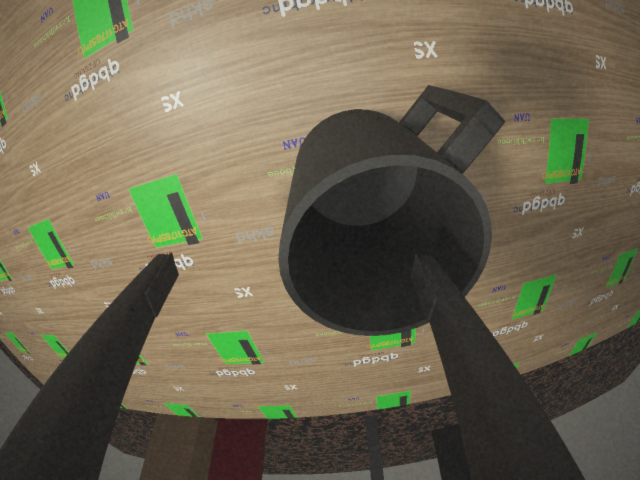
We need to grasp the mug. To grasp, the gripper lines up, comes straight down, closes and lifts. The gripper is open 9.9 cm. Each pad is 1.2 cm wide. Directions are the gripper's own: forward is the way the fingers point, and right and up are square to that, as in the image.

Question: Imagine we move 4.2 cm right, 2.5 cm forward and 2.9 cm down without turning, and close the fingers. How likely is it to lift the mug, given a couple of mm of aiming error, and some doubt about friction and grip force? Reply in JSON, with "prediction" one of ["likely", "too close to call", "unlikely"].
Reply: {"prediction": "unlikely"}
